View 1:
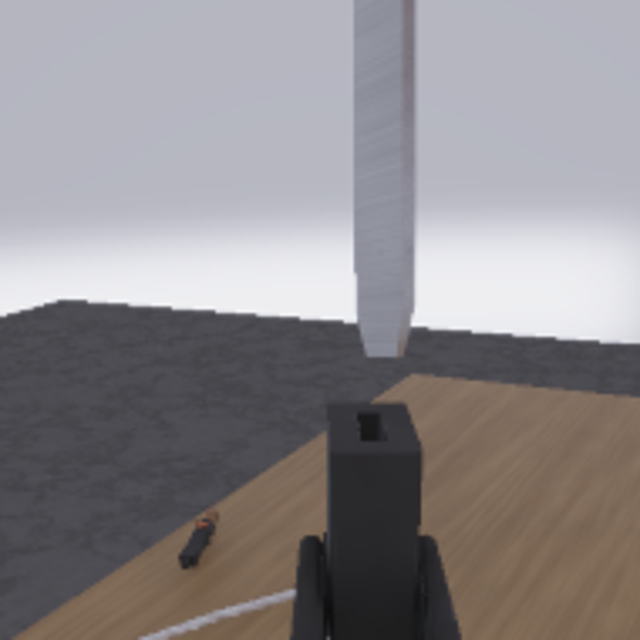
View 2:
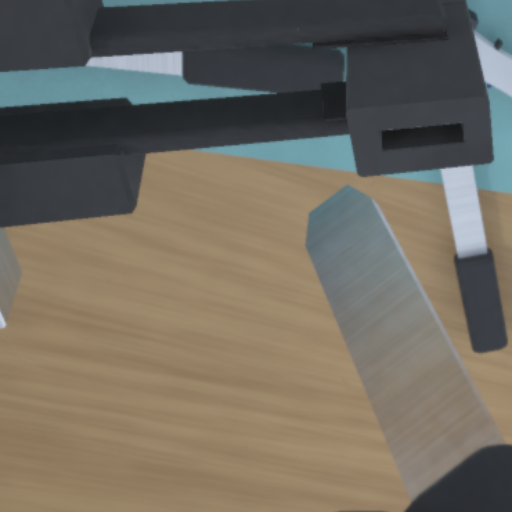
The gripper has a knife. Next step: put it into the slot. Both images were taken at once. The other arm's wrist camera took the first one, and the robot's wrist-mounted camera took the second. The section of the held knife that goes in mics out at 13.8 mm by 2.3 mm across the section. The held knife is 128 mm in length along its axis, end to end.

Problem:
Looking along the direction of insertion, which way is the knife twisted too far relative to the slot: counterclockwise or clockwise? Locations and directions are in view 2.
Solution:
counterclockwise
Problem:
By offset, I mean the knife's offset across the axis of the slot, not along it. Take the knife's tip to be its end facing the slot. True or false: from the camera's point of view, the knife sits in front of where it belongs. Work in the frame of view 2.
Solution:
False
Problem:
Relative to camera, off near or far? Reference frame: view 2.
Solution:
Far
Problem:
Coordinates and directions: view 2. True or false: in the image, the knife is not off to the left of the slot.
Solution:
False
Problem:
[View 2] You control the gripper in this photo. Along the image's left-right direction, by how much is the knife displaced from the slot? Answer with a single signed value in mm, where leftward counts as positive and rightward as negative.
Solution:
+17.1 mm
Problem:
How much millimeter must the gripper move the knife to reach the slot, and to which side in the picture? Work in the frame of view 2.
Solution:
17.1 mm to the right
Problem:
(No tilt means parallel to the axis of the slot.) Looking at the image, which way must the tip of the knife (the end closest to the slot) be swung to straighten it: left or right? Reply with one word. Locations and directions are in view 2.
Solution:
right
